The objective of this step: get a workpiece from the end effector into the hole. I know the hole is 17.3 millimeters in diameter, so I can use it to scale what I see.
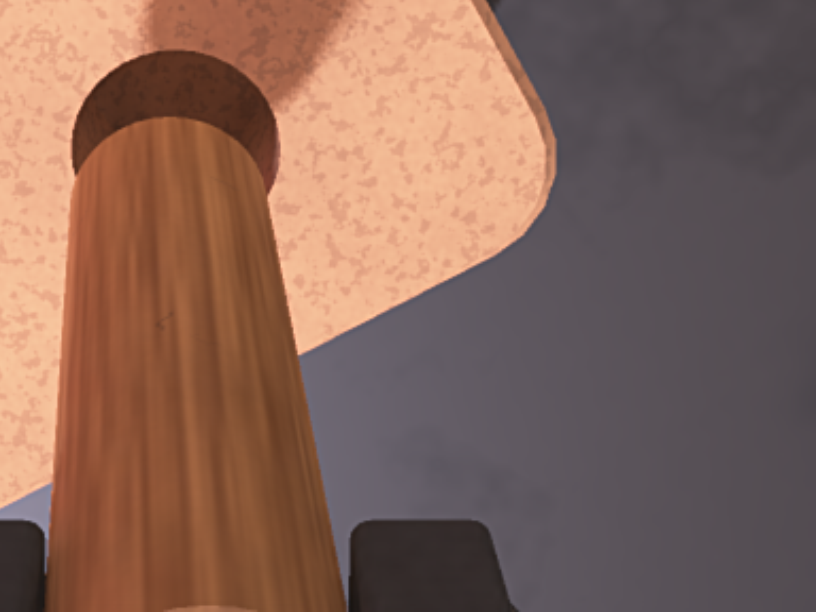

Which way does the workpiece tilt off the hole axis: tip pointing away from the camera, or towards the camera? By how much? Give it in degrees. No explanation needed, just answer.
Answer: towards, 3°
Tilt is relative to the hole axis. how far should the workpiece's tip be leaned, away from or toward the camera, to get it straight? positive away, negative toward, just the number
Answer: +3°
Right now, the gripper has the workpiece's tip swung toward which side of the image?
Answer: Left
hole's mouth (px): [175, 150]
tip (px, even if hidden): [168, 202]
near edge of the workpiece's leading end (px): [171, 125]
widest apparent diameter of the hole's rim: 209 px
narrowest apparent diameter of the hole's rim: 196 px
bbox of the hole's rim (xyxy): [71, 50, 279, 247]
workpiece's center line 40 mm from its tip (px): [190, 547]
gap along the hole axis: 10.8 mm
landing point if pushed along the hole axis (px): [170, 148]
